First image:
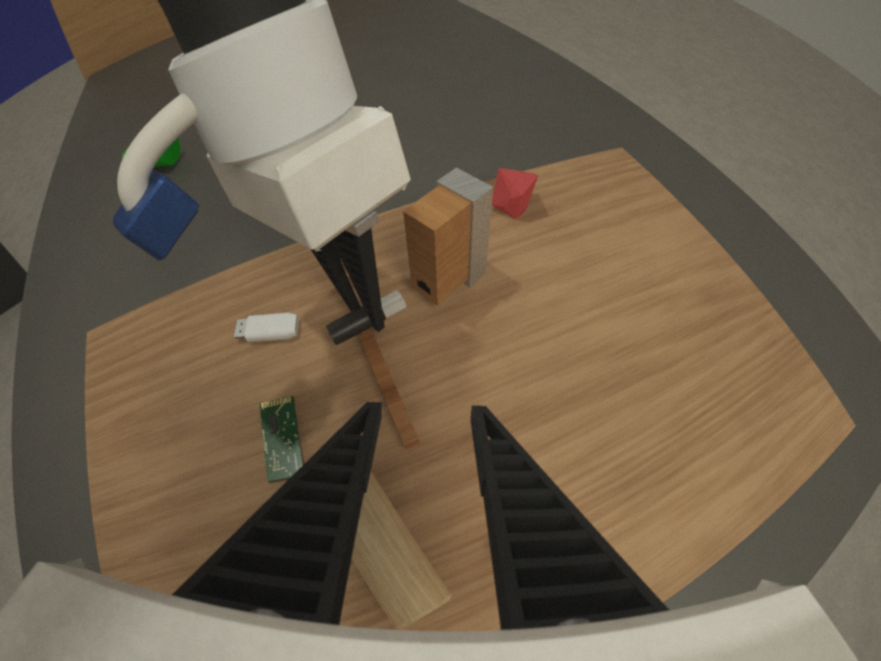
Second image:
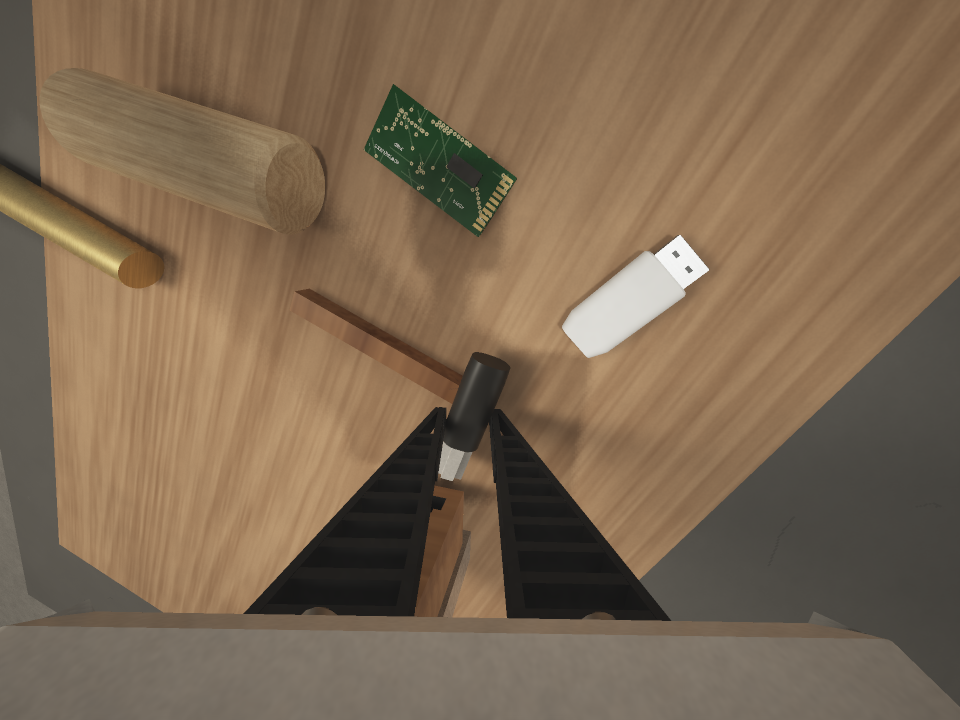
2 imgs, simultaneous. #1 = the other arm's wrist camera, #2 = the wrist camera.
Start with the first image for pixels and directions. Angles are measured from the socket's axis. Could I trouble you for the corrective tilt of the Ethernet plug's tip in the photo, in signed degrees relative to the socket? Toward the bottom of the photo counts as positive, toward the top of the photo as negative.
-13°

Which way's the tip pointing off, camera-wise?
Toward the camera.

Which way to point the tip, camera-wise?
Away from the camera.

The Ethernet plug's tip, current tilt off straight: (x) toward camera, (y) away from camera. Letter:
x

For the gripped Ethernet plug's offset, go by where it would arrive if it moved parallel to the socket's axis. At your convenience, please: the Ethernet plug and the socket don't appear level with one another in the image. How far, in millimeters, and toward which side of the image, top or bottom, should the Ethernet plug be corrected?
Toward the bottom, 3.8 mm

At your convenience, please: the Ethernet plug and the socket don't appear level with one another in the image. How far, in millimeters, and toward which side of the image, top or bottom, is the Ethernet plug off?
Toward the top, 3.8 mm

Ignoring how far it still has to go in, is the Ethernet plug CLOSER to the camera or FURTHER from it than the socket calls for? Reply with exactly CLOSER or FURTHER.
FURTHER
